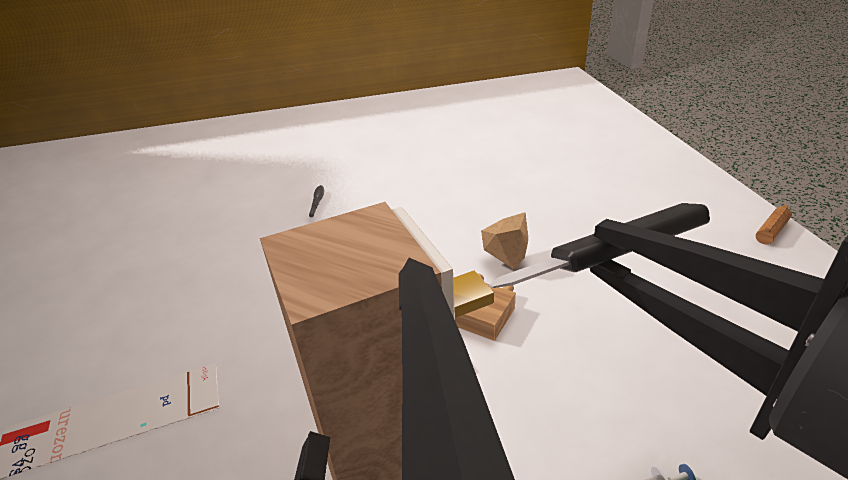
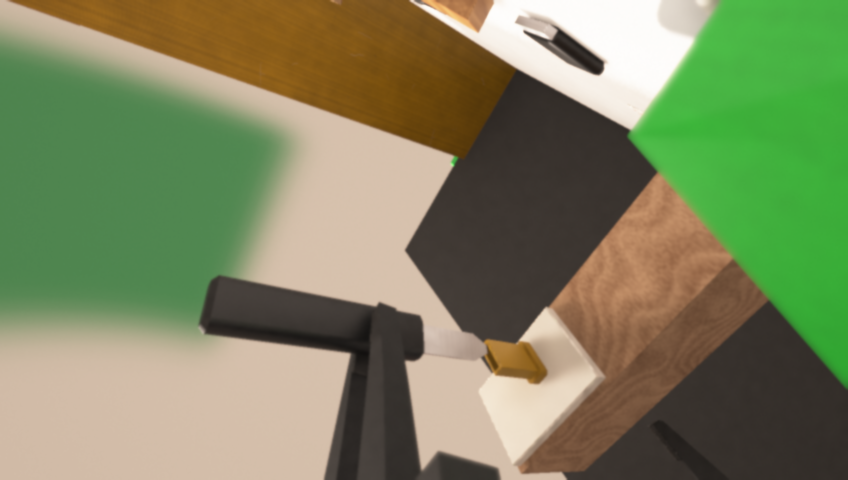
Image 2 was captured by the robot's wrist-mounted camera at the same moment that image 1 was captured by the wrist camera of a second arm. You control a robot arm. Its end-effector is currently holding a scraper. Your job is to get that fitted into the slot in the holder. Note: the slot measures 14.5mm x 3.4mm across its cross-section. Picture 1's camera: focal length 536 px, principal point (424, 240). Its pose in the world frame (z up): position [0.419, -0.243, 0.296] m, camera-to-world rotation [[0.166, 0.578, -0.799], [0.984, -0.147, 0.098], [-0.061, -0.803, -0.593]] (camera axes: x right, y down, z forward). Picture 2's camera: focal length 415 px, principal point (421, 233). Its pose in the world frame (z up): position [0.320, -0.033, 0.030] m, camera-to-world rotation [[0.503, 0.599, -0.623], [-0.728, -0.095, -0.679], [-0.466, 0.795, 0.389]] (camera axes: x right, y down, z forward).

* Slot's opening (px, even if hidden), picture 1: (484, 286)
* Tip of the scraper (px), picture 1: (490, 286)
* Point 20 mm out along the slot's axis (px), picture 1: (523, 271)
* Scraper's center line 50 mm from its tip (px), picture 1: (581, 253)
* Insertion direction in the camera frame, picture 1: [-0.91, 0.29, -0.30]
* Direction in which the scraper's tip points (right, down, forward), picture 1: [-0.91, 0.28, -0.32]
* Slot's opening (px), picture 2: (490, 356)
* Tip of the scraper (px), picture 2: (486, 349)
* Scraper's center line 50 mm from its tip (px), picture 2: (395, 334)
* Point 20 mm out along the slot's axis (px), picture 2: (457, 352)
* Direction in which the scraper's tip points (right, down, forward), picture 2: [0.83, 0.26, 0.49]
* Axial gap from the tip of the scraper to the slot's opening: 3.9 mm
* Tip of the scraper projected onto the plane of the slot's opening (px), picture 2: (492, 350)
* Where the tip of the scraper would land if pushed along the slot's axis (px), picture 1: (482, 289)
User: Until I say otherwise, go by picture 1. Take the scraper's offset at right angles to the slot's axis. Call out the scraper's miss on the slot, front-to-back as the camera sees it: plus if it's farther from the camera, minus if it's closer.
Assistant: +3.1 mm
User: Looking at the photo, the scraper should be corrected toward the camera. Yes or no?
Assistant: Yes
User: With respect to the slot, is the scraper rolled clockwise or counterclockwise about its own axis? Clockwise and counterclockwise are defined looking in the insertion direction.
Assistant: Clockwise
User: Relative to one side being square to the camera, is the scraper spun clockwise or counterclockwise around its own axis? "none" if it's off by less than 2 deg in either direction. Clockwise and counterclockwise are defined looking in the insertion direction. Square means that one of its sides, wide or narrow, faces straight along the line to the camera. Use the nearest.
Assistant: Counterclockwise
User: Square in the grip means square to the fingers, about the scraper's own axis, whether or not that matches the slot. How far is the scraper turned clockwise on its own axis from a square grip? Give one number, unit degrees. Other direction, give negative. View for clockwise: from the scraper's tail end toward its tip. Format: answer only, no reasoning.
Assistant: 26
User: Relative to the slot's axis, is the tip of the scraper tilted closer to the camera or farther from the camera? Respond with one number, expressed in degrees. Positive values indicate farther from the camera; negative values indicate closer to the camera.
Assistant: -1
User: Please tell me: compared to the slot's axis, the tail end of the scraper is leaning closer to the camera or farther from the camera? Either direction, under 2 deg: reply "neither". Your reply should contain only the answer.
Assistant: neither
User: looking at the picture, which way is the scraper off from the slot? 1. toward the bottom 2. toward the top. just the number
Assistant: 1
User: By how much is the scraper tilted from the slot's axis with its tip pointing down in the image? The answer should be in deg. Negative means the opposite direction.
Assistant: 0
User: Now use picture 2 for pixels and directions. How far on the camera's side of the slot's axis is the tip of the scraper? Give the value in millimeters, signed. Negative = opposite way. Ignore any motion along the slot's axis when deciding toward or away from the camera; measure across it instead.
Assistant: 1.0
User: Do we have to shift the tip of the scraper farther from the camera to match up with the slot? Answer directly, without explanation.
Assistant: Yes
